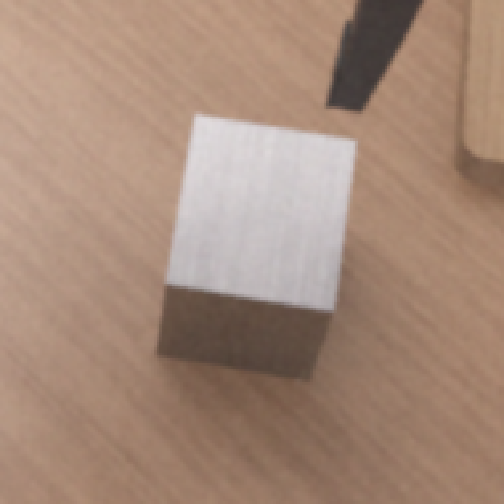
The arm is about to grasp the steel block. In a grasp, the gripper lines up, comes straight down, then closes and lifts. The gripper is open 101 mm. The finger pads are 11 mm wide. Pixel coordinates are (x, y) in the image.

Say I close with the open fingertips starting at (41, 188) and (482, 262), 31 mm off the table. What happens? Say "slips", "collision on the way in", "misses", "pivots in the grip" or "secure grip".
secure grip
